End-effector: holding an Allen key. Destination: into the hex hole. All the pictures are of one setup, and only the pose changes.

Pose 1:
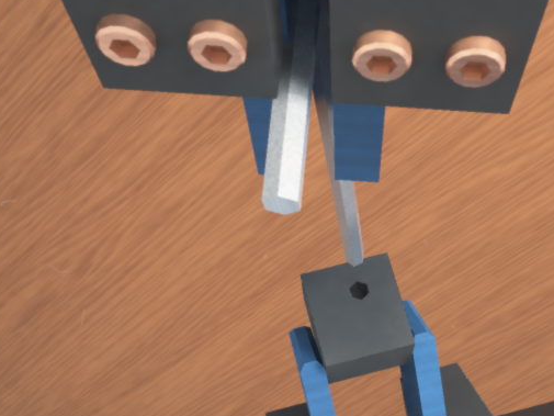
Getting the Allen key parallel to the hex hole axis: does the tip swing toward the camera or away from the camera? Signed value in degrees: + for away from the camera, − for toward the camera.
-1.4
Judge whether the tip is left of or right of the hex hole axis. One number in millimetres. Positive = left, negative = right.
+1.2

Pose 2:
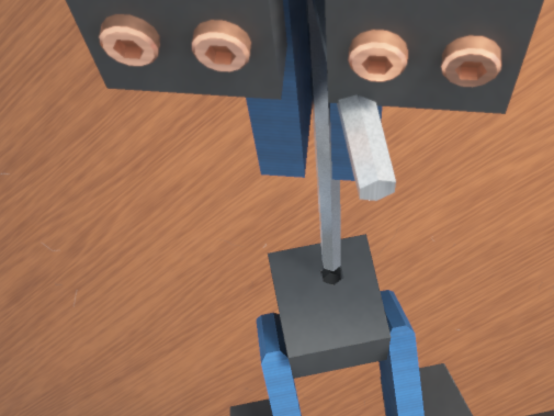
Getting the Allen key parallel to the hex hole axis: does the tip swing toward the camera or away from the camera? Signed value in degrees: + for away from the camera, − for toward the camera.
0.0
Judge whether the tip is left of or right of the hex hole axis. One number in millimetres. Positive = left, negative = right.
0.0

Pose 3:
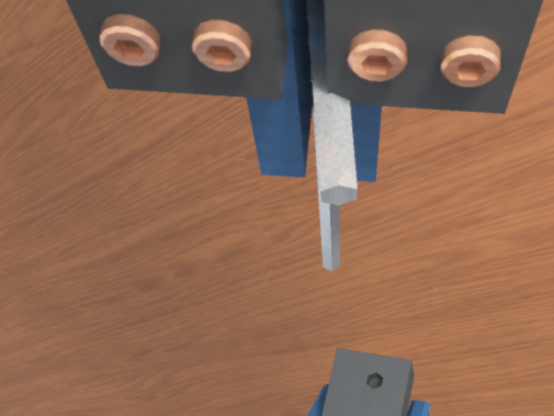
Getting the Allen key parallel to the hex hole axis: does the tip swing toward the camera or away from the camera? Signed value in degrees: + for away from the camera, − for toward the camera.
-3.4
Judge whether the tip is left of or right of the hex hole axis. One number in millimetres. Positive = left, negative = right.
+0.8

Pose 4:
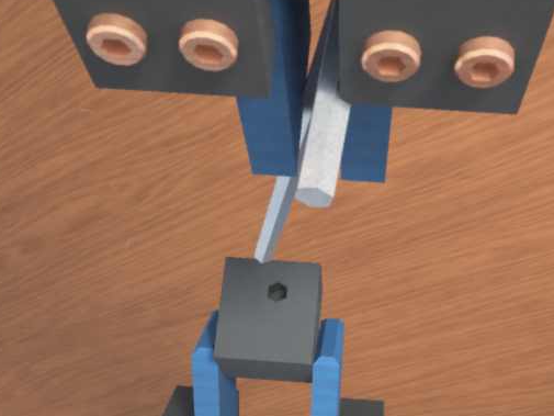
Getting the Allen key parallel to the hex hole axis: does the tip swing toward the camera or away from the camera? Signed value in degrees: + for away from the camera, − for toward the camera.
-4.2
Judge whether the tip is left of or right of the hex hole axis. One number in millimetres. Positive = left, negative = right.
+1.1

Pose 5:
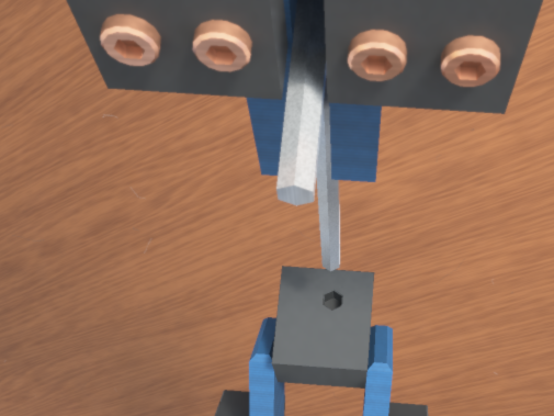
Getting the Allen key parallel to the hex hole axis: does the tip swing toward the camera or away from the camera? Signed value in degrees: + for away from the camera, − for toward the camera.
0.0
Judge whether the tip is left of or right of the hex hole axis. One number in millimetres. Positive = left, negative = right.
0.0

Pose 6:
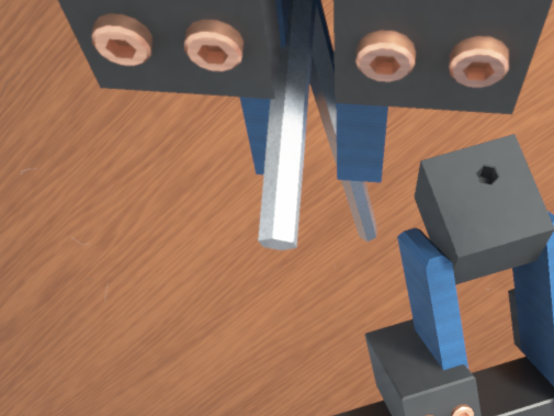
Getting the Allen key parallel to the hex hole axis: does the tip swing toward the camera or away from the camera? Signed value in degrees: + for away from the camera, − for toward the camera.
-8.5
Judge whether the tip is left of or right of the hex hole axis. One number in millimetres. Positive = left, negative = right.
+21.1

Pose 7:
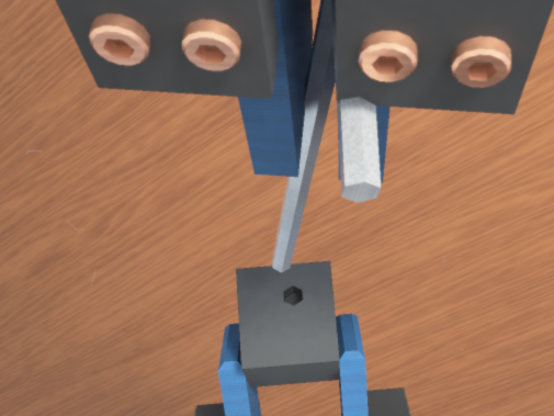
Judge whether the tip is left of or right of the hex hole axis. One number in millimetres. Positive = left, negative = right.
+1.3

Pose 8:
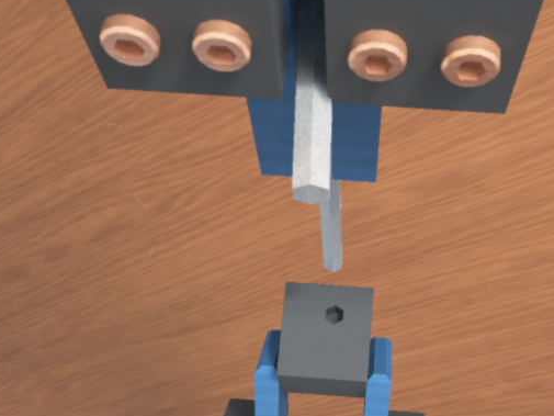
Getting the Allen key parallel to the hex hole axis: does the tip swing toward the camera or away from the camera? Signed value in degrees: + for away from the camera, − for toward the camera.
+0.3
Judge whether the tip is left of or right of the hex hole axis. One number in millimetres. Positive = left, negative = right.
-0.1
